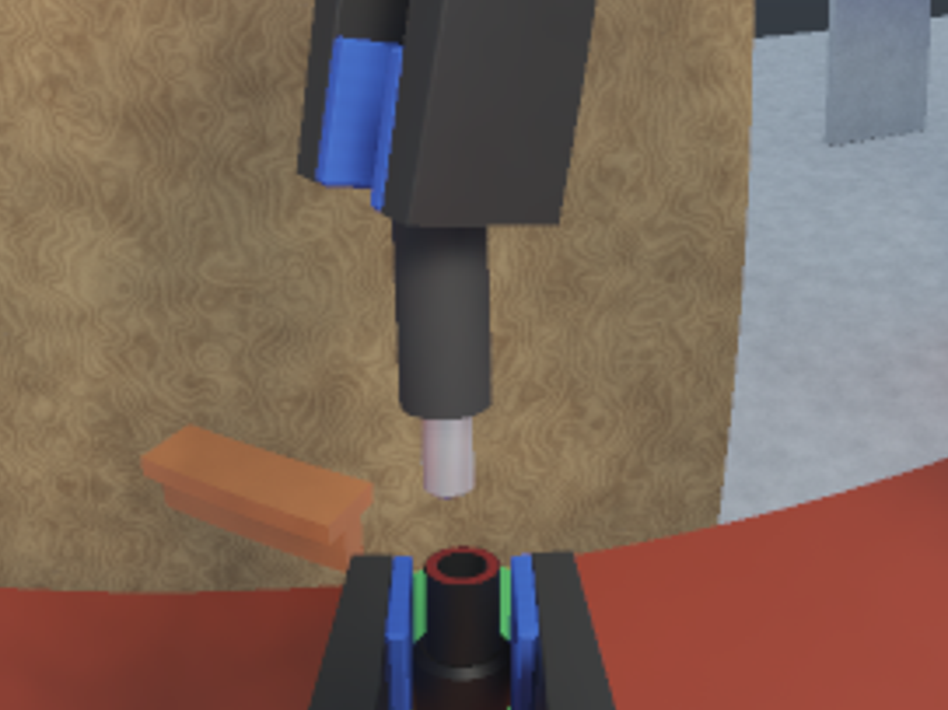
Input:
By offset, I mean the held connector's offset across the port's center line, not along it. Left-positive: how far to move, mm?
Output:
-1 mm
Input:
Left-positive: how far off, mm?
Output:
1 mm
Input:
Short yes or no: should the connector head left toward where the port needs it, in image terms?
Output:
No
